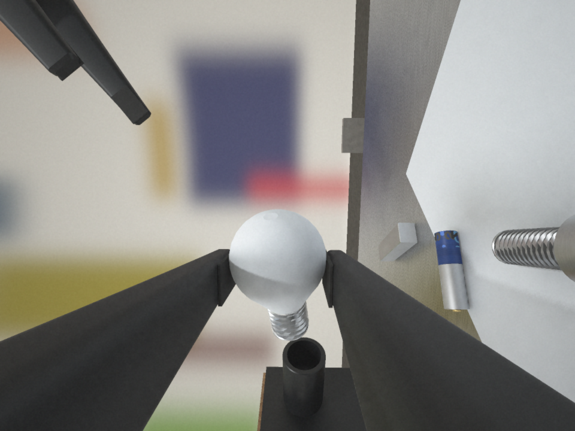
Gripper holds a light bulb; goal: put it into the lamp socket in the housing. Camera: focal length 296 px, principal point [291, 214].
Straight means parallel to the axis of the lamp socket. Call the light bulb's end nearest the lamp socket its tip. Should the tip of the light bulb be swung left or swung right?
It should be swung left.
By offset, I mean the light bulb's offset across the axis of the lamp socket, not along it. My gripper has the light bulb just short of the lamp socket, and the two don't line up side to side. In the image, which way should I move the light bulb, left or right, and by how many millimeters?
Right, 7 mm
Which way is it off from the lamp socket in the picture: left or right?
Left
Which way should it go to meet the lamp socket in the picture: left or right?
Right
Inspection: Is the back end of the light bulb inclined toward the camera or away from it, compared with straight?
The back end is inclined 3° toward the camera.
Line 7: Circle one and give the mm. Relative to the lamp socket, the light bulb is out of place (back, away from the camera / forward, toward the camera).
Forward, toward the camera, 13 mm
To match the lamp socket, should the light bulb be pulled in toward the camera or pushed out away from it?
Pushed out
